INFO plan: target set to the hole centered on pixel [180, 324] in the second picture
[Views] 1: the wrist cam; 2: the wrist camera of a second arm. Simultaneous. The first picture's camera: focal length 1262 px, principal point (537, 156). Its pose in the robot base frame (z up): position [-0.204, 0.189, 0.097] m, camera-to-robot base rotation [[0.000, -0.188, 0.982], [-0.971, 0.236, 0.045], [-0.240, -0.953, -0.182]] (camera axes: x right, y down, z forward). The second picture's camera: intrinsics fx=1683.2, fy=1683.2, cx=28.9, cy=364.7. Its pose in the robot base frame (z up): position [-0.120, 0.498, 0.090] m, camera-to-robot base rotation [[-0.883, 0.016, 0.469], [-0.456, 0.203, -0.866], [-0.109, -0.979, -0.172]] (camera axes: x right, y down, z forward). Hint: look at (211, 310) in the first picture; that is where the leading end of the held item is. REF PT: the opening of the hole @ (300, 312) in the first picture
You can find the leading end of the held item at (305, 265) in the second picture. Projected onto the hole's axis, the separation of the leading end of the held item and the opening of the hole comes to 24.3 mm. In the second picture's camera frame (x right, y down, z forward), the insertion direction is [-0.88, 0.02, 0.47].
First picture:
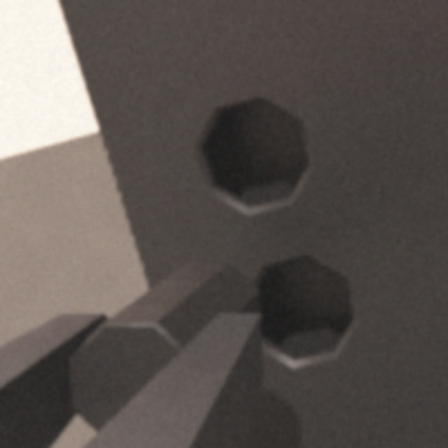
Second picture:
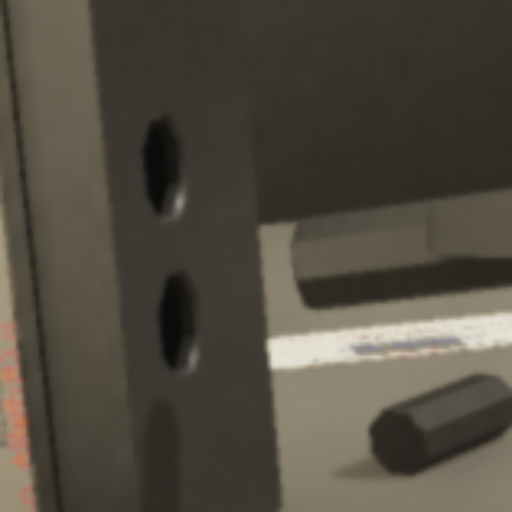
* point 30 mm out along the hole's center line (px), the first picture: (259, 379)
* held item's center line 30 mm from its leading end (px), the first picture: (148, 368)
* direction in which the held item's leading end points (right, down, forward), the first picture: [-0.01, -0.10, 0.99]
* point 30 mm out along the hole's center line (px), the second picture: (355, 319)
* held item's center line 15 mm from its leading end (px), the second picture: (400, 253)
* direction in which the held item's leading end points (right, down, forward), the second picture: [-0.89, 0.10, 0.45]
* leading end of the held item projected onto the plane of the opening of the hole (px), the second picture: (162, 272)
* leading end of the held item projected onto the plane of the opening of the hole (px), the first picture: (250, 263)
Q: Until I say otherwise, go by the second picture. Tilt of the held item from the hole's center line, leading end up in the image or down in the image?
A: down
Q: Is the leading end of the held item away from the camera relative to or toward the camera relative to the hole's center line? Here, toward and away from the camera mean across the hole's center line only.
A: toward
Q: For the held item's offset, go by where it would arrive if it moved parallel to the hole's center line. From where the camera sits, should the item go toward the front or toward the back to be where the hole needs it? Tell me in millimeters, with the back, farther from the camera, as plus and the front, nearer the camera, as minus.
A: +6.9 mm
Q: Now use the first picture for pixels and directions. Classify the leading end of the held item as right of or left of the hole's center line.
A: left
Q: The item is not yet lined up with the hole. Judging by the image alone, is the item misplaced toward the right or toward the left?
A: Toward the left
